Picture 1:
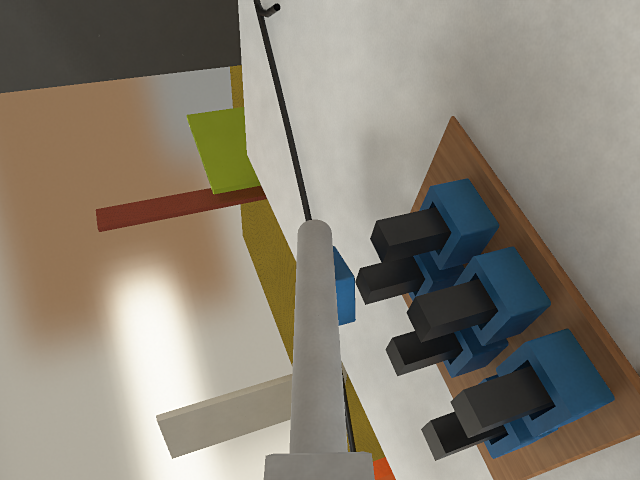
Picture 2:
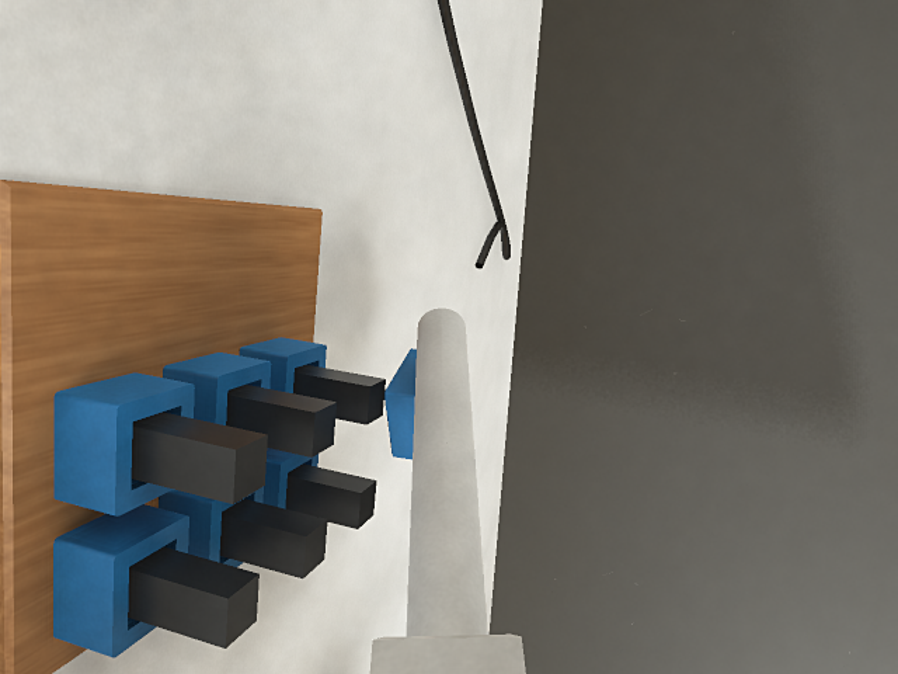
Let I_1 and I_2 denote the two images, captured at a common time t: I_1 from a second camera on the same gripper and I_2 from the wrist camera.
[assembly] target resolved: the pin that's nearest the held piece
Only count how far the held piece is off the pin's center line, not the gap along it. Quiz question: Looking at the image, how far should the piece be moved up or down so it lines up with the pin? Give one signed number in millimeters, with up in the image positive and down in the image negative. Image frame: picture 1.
-3 mm
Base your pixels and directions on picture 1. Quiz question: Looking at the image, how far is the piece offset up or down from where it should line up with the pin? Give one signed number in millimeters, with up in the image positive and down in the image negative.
+3 mm
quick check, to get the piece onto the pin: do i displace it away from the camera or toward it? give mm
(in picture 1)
toward the camera, 1 mm
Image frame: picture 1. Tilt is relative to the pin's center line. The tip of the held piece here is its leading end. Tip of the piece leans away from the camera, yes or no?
No
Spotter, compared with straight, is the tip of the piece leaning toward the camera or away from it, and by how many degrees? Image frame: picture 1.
Toward the camera, 3°
